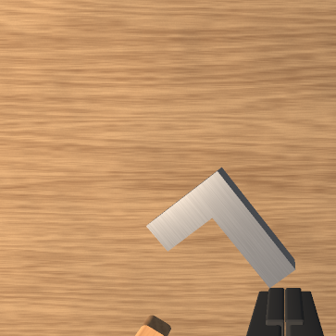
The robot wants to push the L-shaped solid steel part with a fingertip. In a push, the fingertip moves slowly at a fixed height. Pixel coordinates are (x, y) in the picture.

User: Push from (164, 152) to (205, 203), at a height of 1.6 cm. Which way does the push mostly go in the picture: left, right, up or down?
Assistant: down

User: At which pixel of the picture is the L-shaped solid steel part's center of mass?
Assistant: (225, 224)

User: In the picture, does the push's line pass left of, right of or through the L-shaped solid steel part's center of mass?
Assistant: Through it

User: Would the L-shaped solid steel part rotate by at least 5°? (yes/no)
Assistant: no
